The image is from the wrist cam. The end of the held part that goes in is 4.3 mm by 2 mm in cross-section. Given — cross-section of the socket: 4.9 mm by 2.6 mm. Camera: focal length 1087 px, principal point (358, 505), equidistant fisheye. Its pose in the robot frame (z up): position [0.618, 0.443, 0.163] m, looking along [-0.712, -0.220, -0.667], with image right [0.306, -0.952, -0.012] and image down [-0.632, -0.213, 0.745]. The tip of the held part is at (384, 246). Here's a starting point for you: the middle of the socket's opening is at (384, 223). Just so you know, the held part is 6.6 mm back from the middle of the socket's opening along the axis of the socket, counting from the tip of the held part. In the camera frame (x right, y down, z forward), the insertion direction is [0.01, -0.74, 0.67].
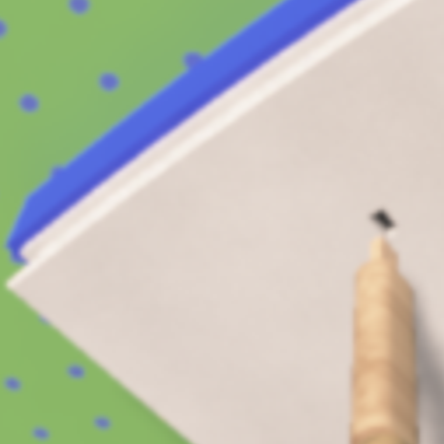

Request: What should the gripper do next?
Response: It's lined up and straight, so slide it straight in.
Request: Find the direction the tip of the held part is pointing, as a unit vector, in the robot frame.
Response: [0.00, 0.00, -1.00]
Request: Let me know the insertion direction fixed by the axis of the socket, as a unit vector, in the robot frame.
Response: [0.00, 0.00, -1.00]
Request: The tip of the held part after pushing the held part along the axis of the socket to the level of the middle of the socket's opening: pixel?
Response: (384, 222)
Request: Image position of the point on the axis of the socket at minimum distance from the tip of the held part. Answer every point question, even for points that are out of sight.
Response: (385, 247)
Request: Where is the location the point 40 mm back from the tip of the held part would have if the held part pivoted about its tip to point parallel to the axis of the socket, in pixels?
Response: (386, 437)
